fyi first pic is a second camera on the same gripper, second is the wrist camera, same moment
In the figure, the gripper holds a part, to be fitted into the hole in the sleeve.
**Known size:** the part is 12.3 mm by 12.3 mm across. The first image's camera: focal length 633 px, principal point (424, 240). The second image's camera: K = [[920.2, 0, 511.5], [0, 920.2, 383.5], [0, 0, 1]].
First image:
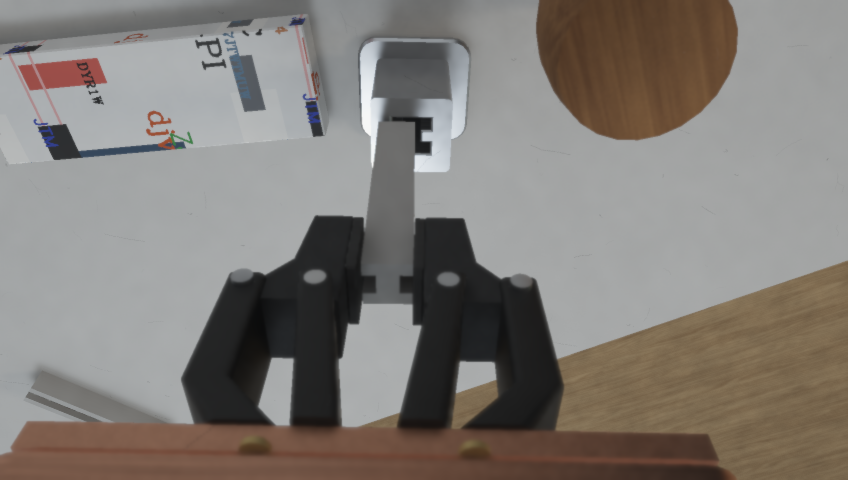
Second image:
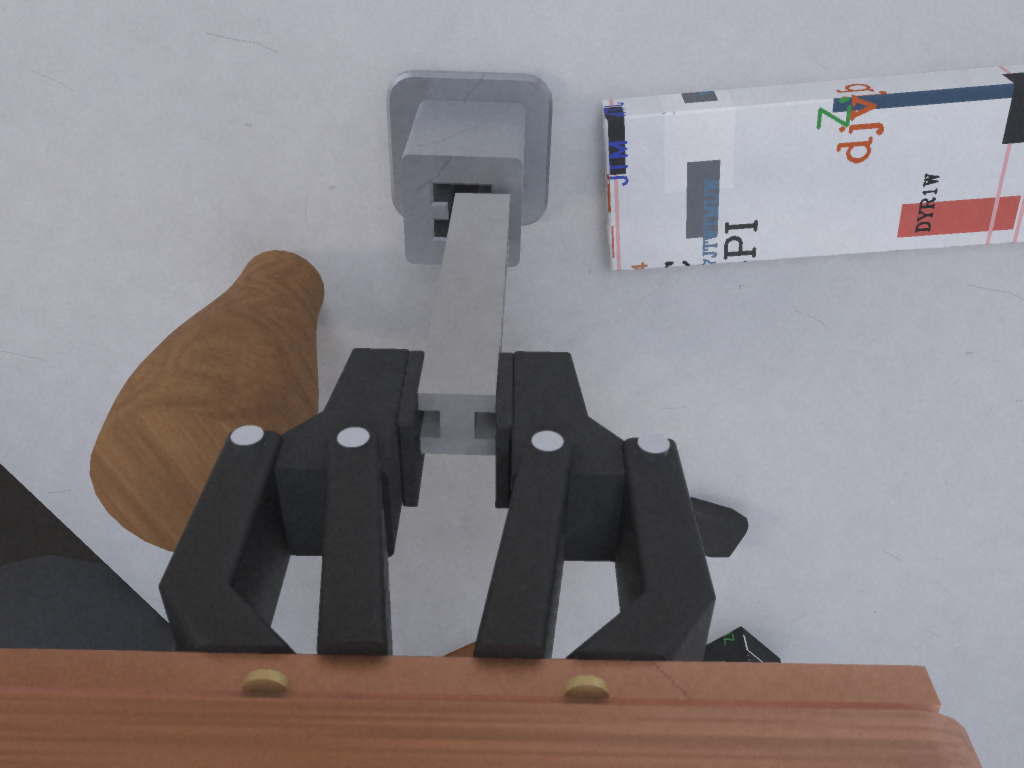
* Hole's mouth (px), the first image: (411, 136)
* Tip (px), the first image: (396, 138)
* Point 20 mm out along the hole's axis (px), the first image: (410, 164)
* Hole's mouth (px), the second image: (462, 212)
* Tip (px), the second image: (482, 218)
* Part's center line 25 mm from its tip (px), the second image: (476, 270)
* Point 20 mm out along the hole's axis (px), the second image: (455, 252)
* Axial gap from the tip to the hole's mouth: 2 mm
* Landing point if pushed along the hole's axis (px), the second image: (483, 214)
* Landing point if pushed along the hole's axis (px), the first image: (397, 135)
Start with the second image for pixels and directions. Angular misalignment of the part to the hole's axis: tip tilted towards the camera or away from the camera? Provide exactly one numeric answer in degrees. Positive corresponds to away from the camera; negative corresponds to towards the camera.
0
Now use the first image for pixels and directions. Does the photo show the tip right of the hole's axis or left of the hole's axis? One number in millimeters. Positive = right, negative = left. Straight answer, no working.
-5
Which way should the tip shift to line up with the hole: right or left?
Right
